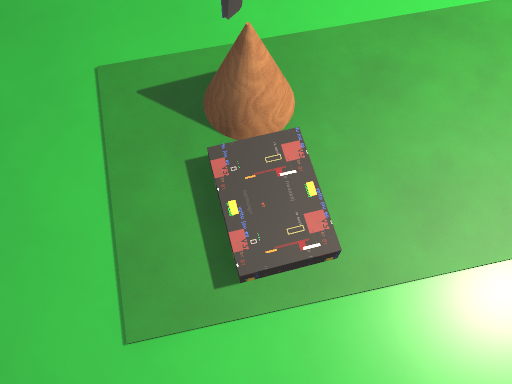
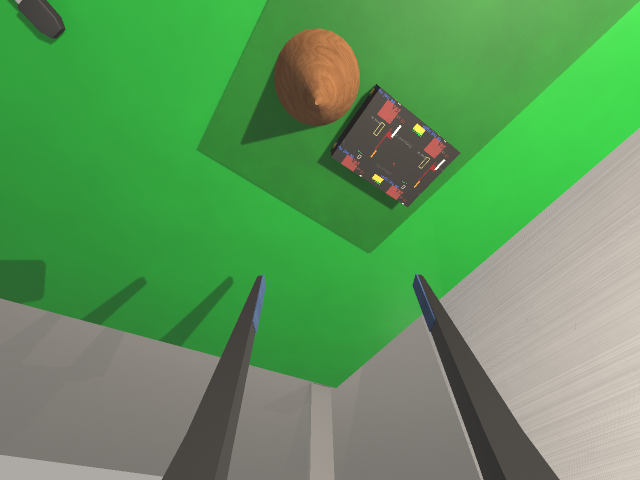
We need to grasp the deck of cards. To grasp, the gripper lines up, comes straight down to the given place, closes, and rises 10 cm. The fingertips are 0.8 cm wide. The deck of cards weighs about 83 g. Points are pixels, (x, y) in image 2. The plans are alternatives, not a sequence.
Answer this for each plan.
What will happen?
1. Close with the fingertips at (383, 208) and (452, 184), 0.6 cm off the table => It slips out as the fingers close.
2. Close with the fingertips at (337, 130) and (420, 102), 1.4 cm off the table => It slips out as the fingers close.
